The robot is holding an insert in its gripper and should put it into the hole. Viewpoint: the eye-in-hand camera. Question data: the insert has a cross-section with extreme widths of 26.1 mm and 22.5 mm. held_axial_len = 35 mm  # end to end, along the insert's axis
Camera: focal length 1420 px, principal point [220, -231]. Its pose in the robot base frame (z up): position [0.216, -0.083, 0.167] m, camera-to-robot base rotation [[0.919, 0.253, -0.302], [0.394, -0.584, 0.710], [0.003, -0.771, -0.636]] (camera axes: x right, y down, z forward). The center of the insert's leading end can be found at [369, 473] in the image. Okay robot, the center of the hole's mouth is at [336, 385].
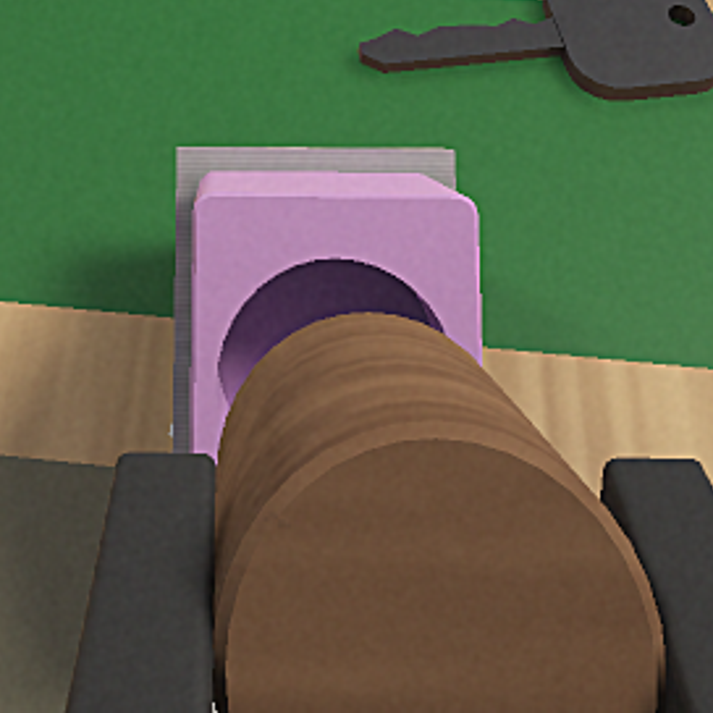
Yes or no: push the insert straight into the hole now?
Yes. It's lined up and straight, so push it straight in.
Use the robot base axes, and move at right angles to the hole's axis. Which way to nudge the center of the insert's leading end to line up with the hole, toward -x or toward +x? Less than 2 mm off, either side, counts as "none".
none
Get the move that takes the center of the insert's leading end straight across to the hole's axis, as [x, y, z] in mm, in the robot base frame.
[0.0, -0.1, -0.1]
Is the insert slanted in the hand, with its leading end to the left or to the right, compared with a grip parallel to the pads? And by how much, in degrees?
0°
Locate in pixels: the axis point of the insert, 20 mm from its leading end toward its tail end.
[403, 565]
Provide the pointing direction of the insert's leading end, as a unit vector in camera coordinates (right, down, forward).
[0.00, 0.21, 0.98]
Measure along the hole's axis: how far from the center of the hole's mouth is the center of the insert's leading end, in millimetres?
Can't tell exactly when looking along the axis: roughly 18 to 34 mm. A look from the side would help.
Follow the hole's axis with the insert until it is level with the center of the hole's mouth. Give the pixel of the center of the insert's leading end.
[337, 383]
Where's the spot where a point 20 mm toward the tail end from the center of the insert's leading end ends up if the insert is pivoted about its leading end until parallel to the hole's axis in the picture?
[403, 565]
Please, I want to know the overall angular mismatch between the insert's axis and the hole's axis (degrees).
0
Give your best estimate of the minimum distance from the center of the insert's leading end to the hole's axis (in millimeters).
0.2
